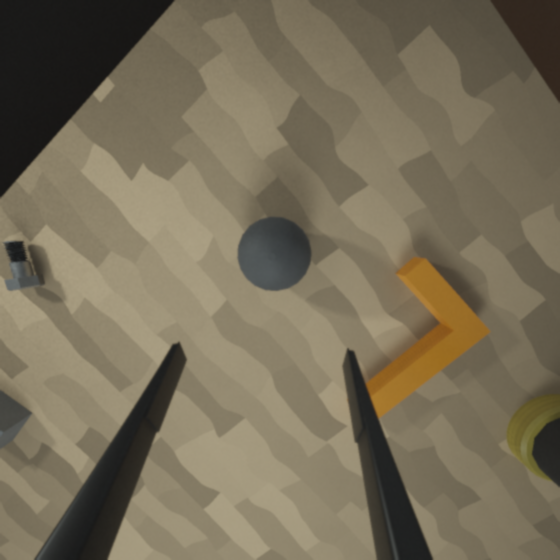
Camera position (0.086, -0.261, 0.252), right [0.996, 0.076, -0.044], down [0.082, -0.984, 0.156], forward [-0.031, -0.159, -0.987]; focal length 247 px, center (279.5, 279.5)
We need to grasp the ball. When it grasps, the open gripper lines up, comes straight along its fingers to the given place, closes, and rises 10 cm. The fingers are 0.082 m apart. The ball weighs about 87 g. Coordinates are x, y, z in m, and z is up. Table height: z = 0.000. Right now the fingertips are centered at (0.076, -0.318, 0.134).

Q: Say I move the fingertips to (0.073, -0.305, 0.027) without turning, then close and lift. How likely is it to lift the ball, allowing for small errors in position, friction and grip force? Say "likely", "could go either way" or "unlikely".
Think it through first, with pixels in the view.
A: Open fingertips: (229, 286) and (317, 289)
Their height above the table: 0.027 m
Way in: clear.
The fingers overlap it by 0.013 m from their tips.
They only catch its edge, so the first finger pushes it aside.
Answer: unlikely
